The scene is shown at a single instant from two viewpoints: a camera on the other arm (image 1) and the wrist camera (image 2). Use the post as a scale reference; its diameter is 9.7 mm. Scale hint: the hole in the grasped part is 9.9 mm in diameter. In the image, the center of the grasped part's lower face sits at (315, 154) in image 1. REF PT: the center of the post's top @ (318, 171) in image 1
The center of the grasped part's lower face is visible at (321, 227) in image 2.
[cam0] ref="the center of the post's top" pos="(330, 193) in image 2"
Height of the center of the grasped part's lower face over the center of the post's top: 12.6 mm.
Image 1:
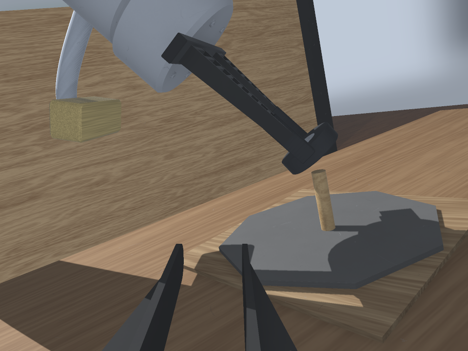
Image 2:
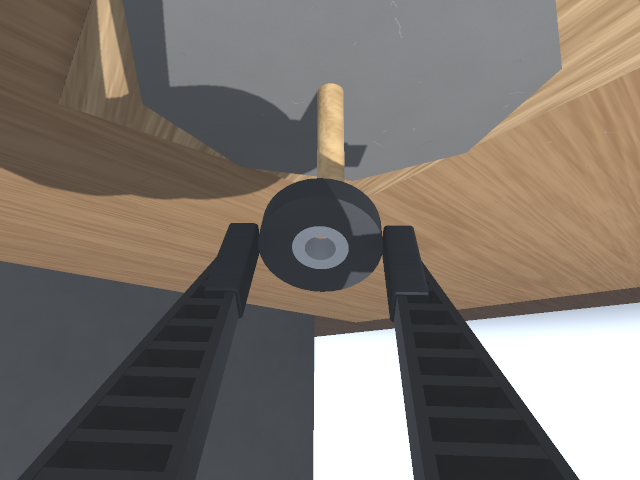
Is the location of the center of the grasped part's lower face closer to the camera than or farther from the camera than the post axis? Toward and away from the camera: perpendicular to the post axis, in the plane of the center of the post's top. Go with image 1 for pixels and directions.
Closer

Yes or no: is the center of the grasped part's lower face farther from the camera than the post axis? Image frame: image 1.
No
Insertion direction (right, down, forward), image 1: [0.22, 0.95, 0.22]
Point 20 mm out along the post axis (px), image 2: (331, 248)
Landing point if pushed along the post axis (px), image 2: (321, 193)
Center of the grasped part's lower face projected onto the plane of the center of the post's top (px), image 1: (318, 172)

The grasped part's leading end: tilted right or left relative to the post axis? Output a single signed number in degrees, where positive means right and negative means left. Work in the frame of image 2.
2

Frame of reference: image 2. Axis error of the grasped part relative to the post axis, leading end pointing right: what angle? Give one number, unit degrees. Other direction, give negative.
2
